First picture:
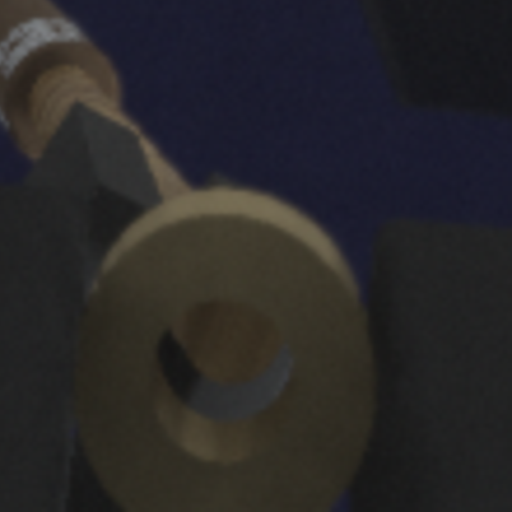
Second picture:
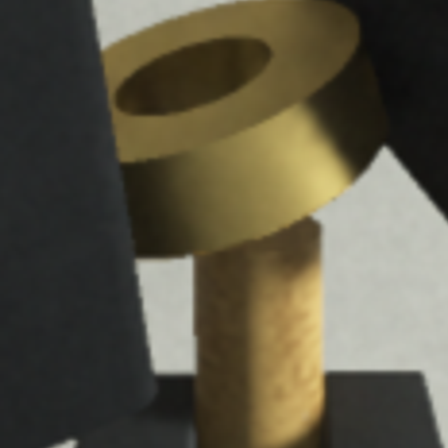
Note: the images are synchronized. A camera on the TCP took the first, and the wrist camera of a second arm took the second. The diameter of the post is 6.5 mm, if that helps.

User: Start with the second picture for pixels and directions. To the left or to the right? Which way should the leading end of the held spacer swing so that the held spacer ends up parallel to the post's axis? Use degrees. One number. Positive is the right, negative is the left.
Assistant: -17

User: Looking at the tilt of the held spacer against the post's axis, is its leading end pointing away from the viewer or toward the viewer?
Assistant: Away

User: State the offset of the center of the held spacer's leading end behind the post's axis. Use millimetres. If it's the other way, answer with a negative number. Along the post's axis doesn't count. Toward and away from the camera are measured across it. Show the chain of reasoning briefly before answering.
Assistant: The second picture: leading end at (226, 173), post at (257, 229)
The first picture: leading end at (225, 344), post at (235, 324)
Let g be the gap along the axis, d the offset away from the second picture's camera, and s the offset to the right in the second picture
s ≈ -1.5 mm
In the second picture it looks 2.7 mm out along the axis: 0.94 g + 0.35 d = 2.7
In the first picture it looks -1.1 mm across the axis (right is positive): 0.92 d + 0.39 s = -1.1
Solving: g = 3.1 mm, d = -0.6 mm
Final answer: -0.6
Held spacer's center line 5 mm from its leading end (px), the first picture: (222, 377)
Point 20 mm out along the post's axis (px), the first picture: (357, 481)
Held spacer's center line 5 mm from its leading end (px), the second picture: (195, 83)
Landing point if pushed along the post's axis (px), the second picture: (227, 233)
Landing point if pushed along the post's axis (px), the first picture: (210, 323)

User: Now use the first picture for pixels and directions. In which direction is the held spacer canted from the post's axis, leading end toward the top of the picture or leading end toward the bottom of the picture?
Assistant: Down

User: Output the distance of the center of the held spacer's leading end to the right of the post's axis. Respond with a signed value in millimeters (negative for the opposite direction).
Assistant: -1.6

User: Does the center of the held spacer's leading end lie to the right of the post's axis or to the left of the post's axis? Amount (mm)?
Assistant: 1.6 mm left
